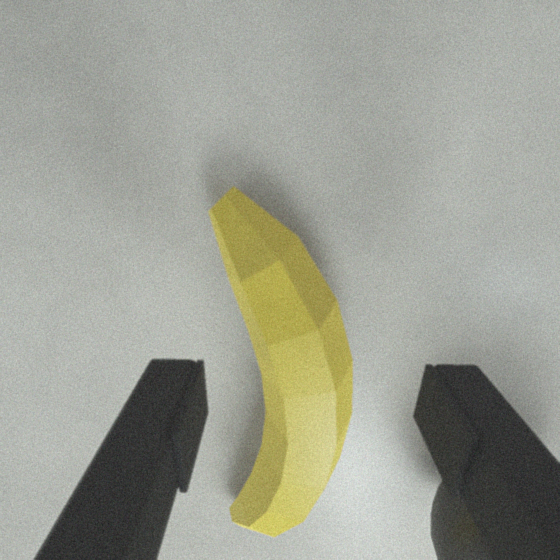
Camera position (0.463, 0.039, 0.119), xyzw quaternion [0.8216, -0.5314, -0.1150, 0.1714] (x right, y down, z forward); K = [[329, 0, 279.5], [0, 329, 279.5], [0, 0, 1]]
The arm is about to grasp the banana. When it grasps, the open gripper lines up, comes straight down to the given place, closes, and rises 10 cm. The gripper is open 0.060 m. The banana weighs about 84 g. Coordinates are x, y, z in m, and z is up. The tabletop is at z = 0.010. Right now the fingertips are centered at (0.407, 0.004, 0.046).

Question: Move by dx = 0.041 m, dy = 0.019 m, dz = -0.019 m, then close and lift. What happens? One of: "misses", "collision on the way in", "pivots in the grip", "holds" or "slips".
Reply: slips

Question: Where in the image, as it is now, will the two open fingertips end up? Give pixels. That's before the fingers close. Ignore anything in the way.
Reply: (205, 211) and (418, 215)

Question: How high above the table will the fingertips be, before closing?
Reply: 0.017 m

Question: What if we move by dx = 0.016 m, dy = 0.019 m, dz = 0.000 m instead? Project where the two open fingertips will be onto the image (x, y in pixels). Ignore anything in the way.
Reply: (156, 317) and (390, 322)

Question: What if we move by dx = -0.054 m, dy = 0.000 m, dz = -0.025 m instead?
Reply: (177, 436) and (321, 439)

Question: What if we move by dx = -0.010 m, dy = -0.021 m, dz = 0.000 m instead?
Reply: (261, 432) and (458, 436)
